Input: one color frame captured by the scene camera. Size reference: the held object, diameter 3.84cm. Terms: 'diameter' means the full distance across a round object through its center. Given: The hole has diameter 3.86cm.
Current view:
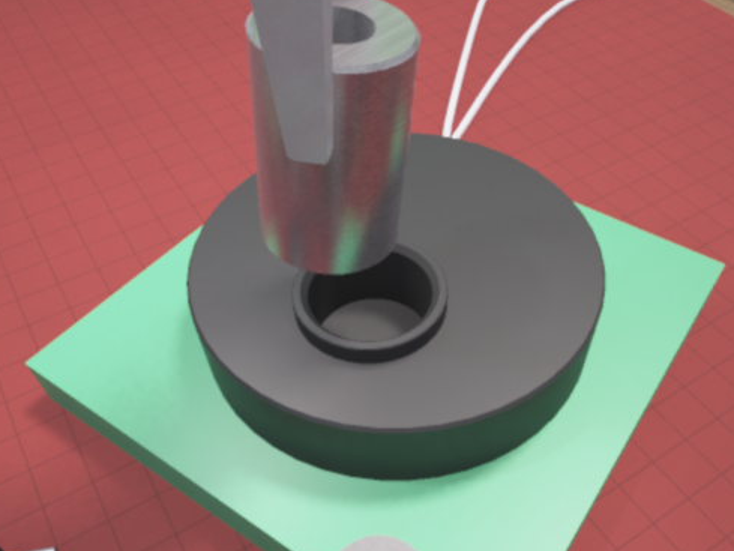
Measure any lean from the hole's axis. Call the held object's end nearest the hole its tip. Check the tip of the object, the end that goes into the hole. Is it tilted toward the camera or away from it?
Toward the camera
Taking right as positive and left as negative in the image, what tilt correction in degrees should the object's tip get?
6°
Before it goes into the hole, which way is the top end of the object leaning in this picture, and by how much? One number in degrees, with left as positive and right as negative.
-6°
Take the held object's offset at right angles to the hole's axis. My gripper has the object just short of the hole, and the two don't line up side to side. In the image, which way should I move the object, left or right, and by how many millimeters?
Right, 10 mm
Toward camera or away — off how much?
3 mm away from the camera.
